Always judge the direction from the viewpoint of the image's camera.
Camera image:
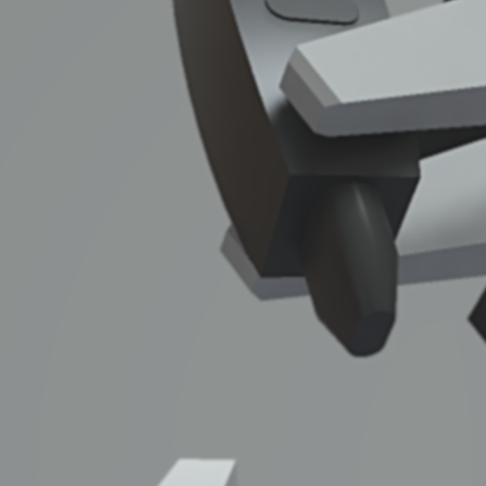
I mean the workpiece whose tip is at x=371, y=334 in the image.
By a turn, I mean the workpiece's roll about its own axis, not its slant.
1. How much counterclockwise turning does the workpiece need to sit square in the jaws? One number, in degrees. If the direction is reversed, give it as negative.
-6
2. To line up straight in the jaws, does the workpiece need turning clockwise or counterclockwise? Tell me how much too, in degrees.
clockwise, 6°
